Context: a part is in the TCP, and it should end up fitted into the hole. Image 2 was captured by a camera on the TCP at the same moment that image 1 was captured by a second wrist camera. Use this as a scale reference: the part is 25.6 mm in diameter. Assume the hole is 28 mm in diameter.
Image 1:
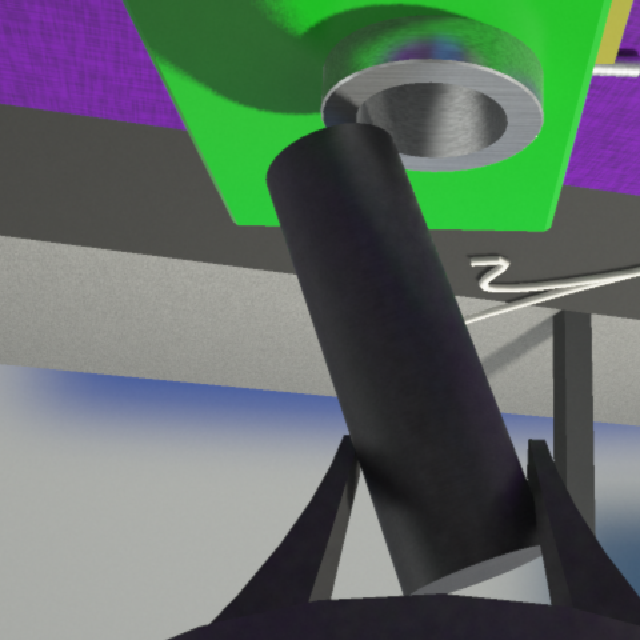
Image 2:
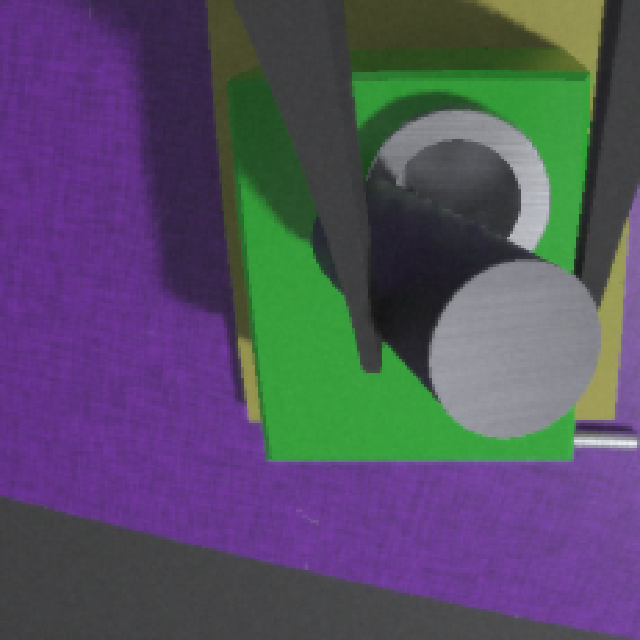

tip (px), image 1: [331, 165]
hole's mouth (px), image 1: [432, 122]
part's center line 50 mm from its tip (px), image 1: [417, 403]
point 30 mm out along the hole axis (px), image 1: [427, 275]
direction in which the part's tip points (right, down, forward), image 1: [-0.33, -0.88, 0.33]
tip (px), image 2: [369, 236]
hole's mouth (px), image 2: [457, 201]
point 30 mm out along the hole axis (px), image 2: [454, 240]
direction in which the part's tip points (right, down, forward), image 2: [-0.35, -0.43, 0.83]
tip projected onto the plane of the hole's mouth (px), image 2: [372, 229]
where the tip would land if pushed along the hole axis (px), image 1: [333, 136]
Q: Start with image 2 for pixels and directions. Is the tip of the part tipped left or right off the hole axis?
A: left
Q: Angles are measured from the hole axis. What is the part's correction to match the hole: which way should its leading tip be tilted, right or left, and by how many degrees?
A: Right, 19 degrees
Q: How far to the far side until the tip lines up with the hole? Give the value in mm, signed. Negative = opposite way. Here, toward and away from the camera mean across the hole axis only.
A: -10.5
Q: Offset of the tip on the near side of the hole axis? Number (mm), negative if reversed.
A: -10.5
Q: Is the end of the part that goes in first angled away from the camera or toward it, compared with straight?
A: away
